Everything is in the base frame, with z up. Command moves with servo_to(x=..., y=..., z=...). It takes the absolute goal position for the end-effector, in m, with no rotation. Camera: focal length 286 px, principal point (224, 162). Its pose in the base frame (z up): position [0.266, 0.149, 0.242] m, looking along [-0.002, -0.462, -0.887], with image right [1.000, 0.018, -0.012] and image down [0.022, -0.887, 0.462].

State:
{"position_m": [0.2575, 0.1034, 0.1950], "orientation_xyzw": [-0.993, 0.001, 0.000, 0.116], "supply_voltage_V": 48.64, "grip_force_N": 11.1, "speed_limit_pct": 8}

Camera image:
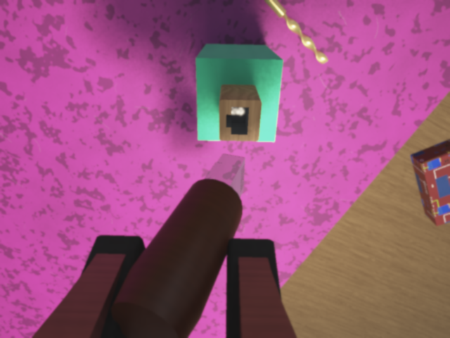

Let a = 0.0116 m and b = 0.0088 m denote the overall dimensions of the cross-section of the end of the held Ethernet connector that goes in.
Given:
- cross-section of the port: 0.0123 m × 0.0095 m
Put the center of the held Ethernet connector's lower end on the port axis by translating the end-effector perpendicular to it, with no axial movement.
servo_to(x=0.2608, y=0.1034, z=0.1950)
